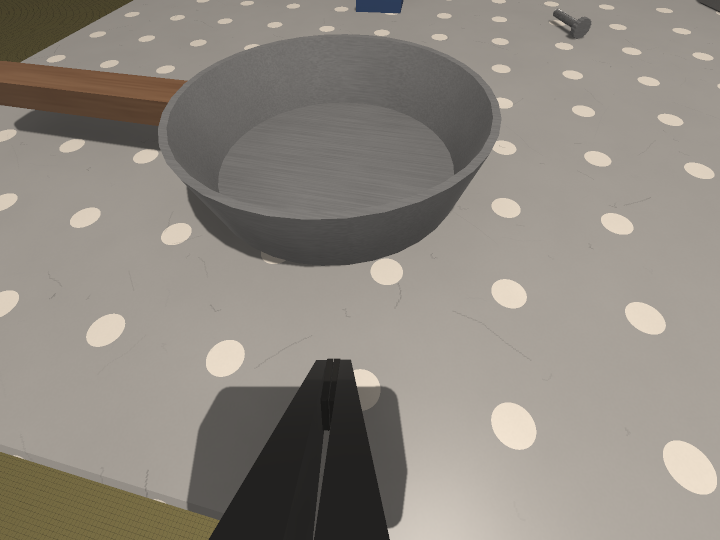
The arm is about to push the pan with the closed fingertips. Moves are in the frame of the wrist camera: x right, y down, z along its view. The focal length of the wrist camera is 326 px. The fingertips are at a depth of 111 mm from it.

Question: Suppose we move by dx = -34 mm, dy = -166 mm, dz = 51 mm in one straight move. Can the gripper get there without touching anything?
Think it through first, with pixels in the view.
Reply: Path of the gripper's tip: (334, 371) to (275, 6)
Height above the table: 5 mm to 59 mm
After 43 mm, a finger hits the pan at (313, 240).
Answer: No.
